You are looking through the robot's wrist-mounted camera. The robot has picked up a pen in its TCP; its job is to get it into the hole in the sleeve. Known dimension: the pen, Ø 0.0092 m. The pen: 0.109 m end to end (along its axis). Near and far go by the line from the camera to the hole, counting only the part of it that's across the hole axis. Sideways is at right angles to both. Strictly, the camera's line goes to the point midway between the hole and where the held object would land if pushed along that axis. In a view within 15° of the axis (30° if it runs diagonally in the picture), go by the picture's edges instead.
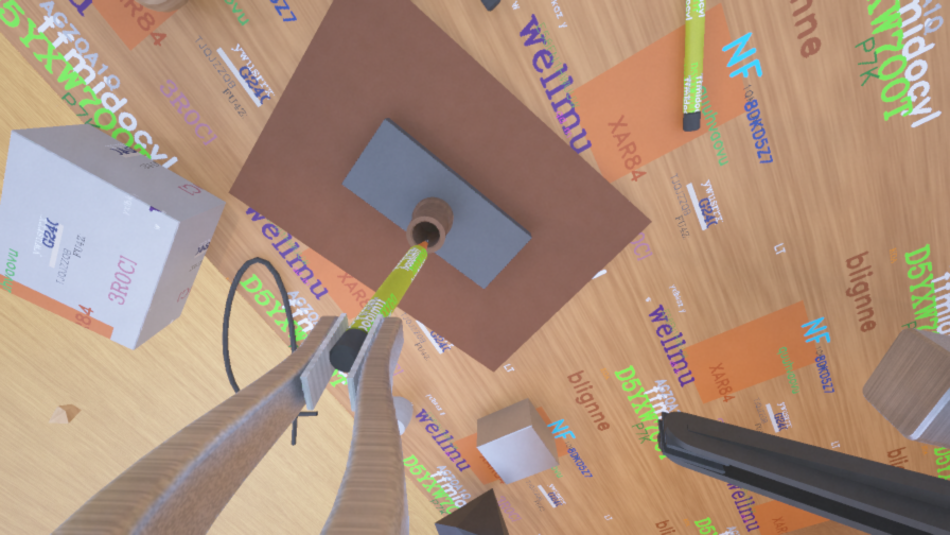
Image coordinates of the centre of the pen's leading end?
(427, 240)
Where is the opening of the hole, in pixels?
(425, 235)
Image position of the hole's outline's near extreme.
(430, 223)
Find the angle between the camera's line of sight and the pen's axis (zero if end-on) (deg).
22°
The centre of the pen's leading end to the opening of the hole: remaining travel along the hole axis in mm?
12.0 mm
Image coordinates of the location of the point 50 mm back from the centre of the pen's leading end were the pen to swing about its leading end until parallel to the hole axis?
(410, 282)
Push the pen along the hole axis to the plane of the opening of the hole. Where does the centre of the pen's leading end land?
(430, 233)
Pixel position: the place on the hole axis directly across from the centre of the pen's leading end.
(422, 242)
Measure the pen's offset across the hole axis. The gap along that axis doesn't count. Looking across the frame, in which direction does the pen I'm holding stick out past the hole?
To the right.
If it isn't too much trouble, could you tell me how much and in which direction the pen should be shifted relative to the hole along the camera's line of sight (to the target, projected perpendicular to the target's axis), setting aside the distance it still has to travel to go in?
2.1 mm away from the camera
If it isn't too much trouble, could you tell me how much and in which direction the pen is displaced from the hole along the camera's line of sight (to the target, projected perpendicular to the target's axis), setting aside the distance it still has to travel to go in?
2.1 mm toward the camera
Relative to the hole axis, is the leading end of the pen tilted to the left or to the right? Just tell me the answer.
right
